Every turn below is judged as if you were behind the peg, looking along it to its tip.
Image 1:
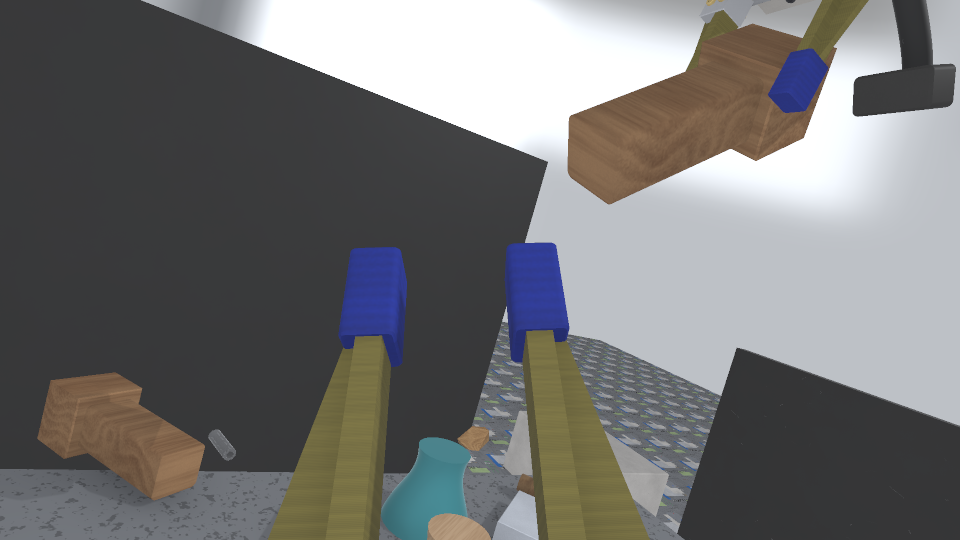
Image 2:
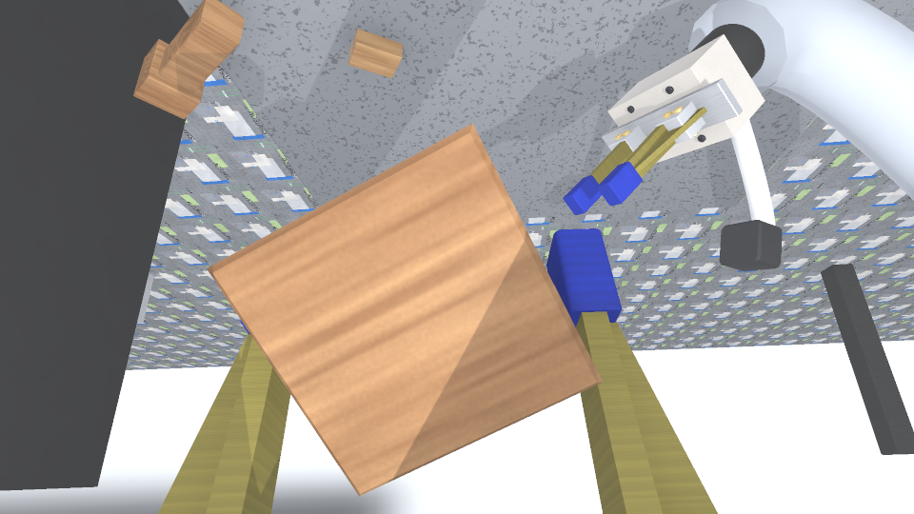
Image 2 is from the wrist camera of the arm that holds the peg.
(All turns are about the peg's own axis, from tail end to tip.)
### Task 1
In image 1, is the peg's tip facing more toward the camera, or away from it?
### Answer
Toward

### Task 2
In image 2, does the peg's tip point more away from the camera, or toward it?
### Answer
Away

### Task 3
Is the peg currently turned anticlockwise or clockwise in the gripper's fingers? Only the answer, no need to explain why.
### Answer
Anticlockwise
